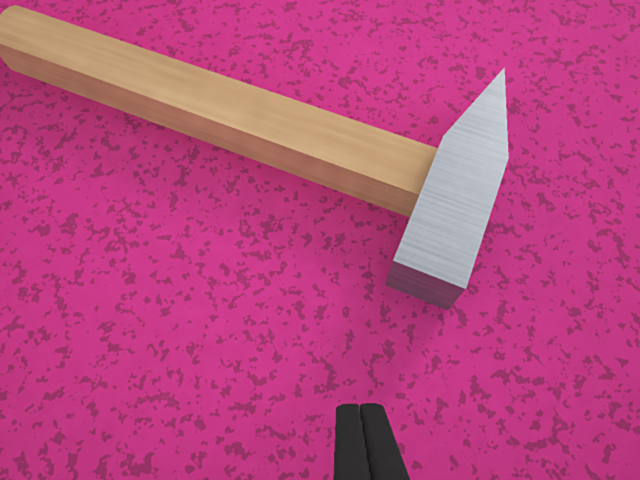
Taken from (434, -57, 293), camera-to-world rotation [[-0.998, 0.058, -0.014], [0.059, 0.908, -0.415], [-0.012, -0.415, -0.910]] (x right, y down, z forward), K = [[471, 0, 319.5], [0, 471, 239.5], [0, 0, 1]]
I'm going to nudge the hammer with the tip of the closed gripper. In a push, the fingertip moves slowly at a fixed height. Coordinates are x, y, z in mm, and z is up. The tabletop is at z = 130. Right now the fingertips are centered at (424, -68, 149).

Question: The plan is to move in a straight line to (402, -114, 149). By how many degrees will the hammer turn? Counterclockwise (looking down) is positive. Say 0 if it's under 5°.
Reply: 0

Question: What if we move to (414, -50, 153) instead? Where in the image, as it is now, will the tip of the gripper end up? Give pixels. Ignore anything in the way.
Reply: (404, 474)
